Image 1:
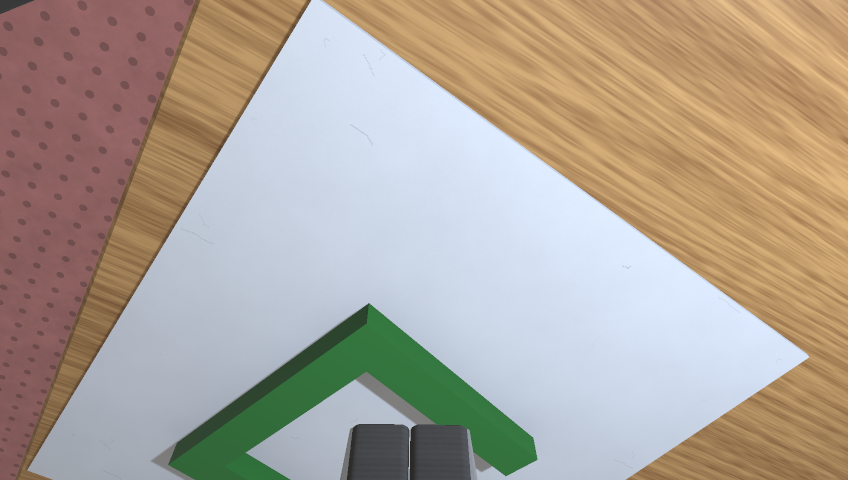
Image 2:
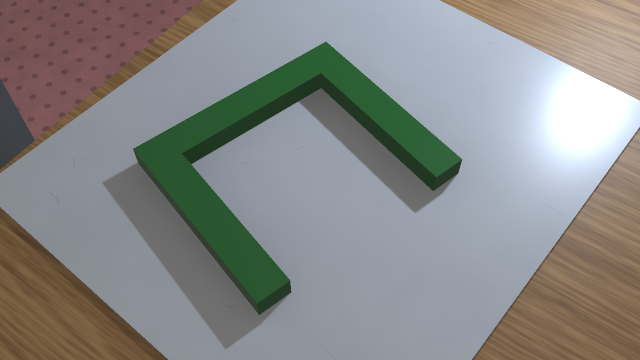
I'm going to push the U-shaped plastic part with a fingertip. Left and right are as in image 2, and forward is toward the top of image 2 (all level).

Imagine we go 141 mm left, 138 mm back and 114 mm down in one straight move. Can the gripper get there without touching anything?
Yes
